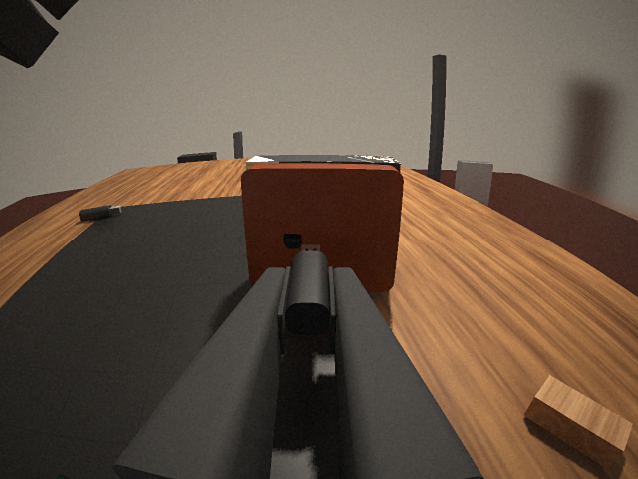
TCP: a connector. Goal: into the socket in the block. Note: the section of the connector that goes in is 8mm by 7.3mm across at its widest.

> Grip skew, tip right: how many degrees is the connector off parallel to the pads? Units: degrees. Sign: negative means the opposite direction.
0

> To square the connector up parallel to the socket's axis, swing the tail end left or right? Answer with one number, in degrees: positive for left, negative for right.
2

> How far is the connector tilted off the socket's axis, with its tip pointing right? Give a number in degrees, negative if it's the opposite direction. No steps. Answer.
-2

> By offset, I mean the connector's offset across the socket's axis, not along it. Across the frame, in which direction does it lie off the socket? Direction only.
right

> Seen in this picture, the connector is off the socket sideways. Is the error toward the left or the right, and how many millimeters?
Toward the right, 9.4 mm

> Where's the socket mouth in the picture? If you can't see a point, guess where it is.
(292, 241)

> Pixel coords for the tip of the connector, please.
(311, 252)

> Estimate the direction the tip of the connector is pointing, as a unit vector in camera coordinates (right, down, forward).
[0.00, -0.38, 0.92]

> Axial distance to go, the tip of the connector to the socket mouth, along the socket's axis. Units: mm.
11.6 mm

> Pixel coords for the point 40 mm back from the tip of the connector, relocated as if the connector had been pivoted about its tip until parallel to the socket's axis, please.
(303, 302)

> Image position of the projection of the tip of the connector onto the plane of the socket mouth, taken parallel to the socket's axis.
(312, 242)
